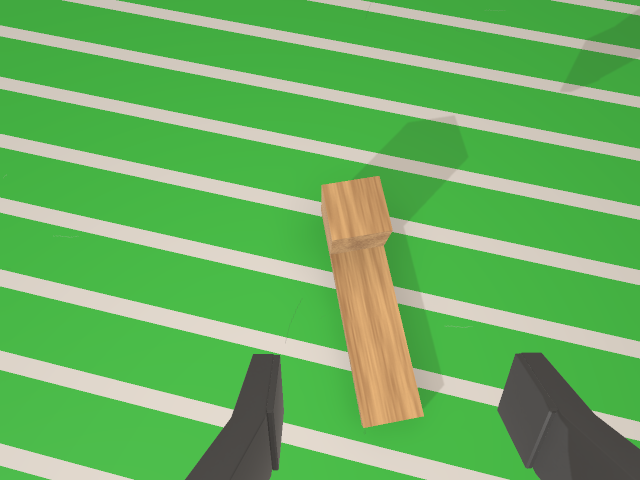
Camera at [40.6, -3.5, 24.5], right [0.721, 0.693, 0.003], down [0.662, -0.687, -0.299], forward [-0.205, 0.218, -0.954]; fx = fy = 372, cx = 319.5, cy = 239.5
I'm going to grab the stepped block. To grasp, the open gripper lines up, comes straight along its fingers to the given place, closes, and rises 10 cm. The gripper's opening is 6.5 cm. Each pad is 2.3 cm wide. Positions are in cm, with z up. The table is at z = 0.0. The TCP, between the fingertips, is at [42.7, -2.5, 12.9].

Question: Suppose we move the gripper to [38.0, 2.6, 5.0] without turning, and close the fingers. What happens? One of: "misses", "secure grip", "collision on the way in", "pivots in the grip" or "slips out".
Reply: misses
